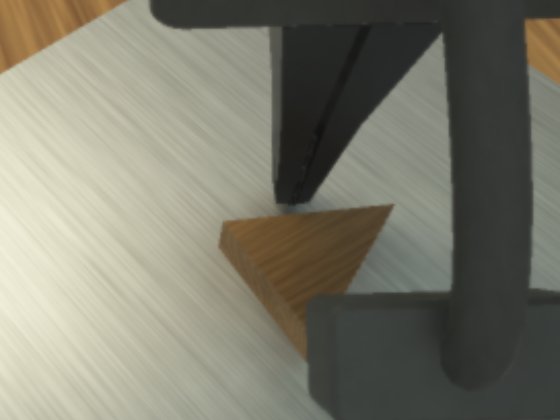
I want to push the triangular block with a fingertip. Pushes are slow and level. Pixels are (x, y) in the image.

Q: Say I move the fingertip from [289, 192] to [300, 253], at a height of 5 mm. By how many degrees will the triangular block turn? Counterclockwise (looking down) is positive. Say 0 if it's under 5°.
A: 0
